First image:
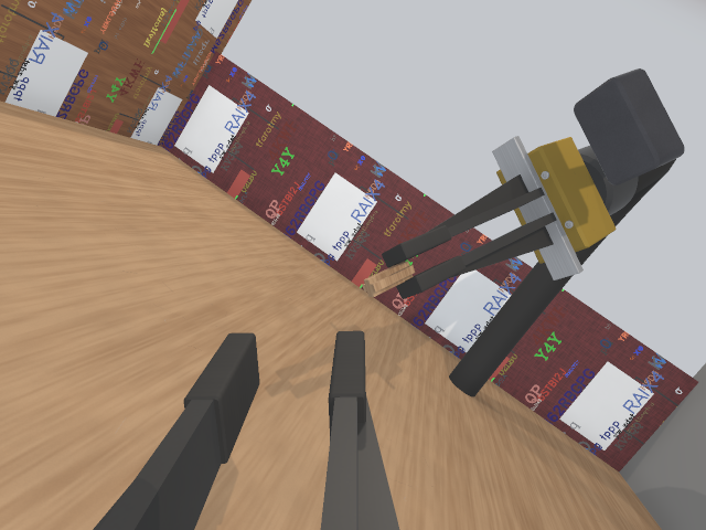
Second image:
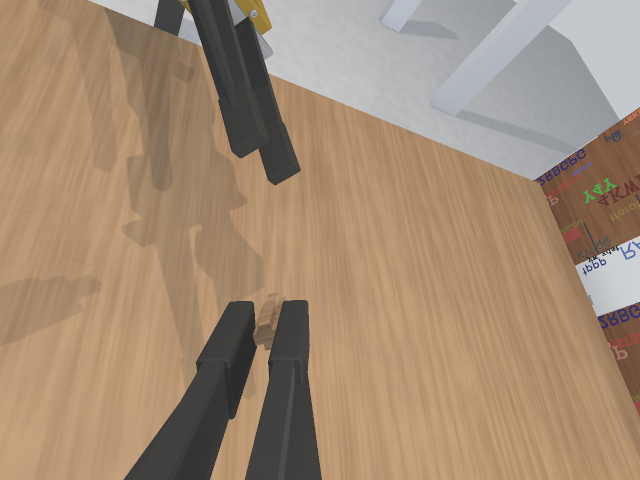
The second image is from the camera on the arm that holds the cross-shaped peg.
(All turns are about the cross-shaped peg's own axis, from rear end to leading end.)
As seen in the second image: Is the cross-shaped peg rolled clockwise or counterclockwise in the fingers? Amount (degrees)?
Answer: 14° counterclockwise
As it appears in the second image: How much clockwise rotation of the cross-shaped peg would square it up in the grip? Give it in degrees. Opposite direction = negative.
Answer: 14
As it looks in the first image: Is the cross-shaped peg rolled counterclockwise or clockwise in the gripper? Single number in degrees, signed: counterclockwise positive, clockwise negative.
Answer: -14
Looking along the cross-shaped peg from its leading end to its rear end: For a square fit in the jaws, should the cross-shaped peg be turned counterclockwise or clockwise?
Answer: Counterclockwise
